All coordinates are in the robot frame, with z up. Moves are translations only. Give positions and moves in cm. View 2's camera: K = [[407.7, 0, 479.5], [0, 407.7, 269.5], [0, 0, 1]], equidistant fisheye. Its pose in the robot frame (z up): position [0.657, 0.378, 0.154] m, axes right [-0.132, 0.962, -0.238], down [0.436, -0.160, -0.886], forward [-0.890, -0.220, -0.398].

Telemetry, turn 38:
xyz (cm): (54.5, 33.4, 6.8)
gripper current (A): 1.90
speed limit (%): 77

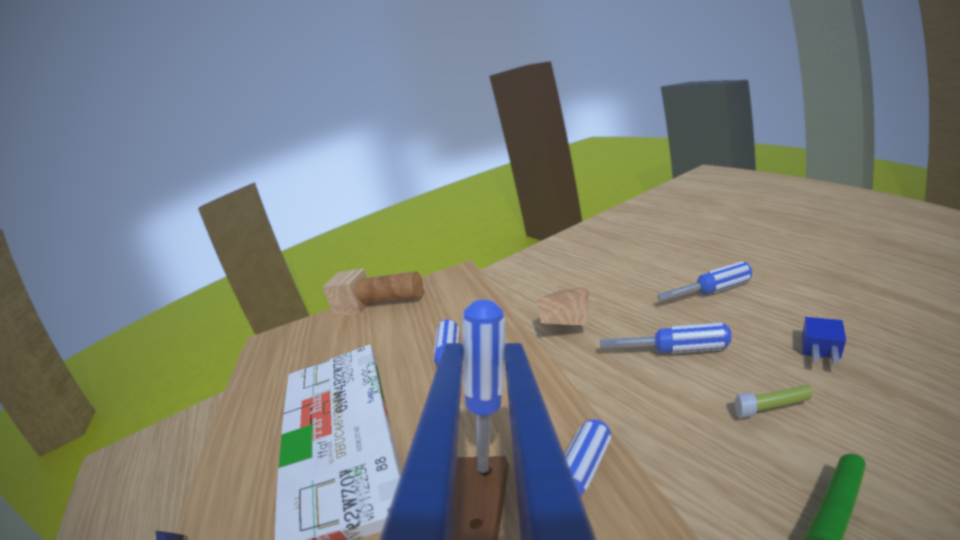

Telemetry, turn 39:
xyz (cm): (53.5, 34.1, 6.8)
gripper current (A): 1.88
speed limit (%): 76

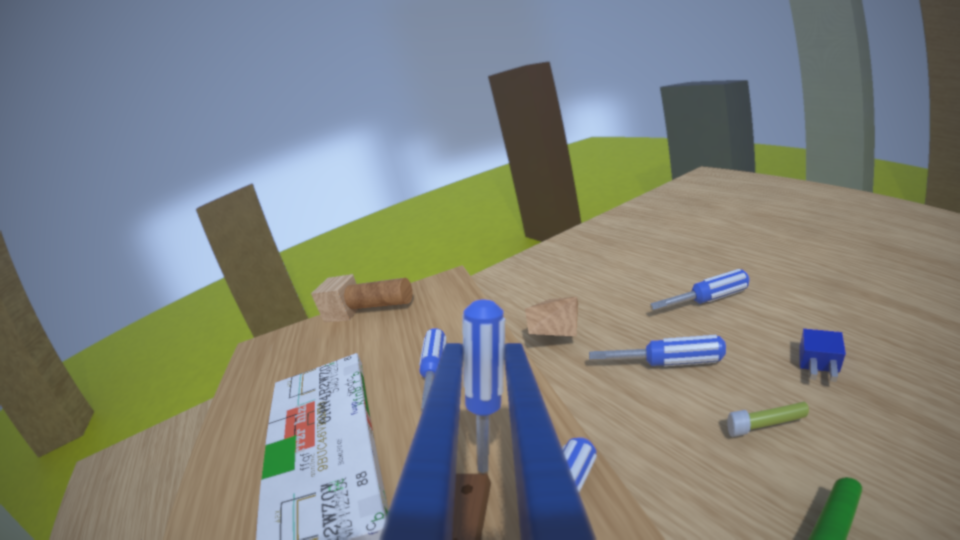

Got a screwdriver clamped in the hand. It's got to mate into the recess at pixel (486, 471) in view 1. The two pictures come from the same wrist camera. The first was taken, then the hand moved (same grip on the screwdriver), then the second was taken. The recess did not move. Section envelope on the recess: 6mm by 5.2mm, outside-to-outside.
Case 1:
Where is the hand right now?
(53.5, 34.1, 6.8)
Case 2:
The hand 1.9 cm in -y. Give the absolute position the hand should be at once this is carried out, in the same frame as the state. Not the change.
(53.5, 32.2, 6.8)
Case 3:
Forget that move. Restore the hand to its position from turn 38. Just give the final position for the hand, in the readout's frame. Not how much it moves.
(54.5, 33.4, 6.8)
